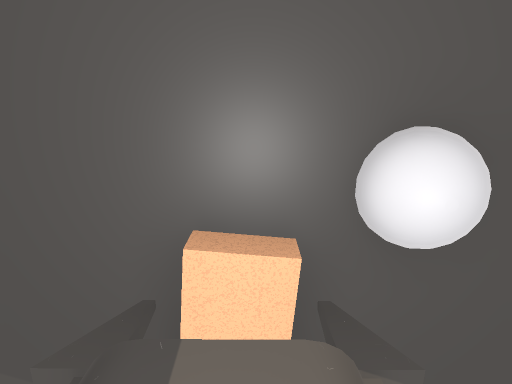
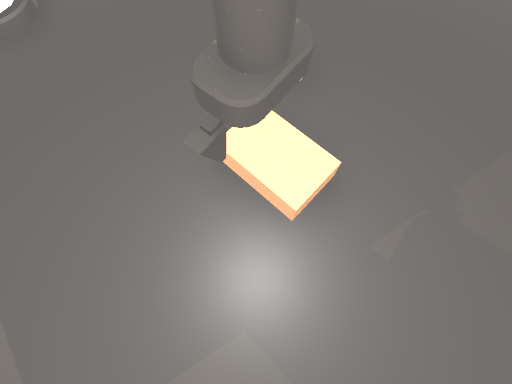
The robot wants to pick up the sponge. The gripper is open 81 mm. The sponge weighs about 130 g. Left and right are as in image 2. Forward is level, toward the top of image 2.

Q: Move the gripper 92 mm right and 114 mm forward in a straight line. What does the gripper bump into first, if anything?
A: Nothing
